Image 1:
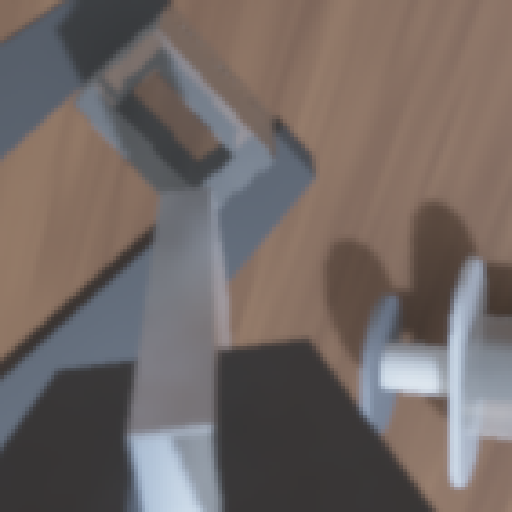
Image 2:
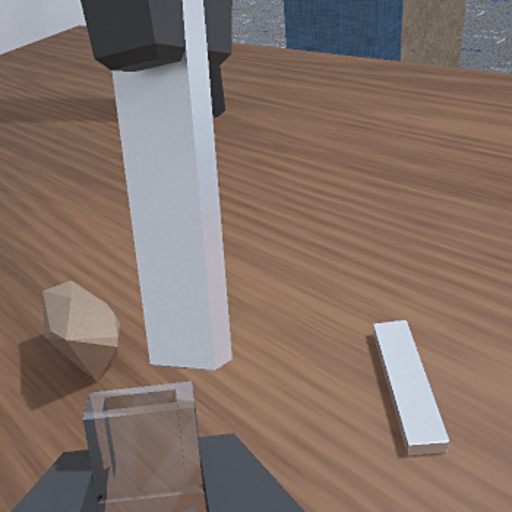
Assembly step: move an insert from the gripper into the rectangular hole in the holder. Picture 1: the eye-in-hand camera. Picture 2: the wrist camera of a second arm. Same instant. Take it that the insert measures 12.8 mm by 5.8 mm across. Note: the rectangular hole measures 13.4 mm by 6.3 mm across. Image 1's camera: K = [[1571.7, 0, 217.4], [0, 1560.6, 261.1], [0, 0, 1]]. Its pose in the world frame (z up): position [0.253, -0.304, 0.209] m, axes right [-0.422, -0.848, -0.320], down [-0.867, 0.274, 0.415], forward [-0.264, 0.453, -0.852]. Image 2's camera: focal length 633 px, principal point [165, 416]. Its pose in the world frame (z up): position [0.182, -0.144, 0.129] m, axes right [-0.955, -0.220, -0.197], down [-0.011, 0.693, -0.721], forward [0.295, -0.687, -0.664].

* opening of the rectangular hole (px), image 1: [174, 131]
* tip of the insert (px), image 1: [194, 245]
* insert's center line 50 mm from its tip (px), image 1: [188, 412]
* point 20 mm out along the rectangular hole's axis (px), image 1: [164, 176]
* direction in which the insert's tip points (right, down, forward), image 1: [0.00, -0.28, 0.96]
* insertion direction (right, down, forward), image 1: [0.03, -0.30, 0.95]
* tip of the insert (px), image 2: [190, 363]
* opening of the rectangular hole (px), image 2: [139, 399]
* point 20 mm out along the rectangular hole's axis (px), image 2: [124, 291]
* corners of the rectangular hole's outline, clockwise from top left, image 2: [104, 397], [175, 389], [176, 402], [102, 410]
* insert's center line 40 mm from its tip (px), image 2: [163, 103]
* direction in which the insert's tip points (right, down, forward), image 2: [0.12, 0.92, 0.37]
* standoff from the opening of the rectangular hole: 7.7 mm
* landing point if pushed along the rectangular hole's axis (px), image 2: [195, 405]
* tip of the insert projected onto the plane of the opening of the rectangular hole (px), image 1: [197, 225]
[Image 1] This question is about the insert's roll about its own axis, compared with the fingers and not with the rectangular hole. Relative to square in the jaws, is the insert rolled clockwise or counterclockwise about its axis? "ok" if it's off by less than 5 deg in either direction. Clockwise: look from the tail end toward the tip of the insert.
ok
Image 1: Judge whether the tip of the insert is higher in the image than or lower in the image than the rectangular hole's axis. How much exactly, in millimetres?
lower, 11.0 mm
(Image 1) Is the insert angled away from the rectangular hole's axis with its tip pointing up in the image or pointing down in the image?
down
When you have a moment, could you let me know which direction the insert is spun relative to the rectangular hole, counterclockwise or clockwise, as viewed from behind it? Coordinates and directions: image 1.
Clockwise
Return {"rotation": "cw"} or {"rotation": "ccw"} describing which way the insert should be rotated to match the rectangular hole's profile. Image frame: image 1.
{"rotation": "ccw"}
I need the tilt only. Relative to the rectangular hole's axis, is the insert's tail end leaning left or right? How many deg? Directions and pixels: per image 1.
right, 1.8 deg
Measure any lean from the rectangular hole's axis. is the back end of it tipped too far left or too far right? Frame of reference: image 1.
right
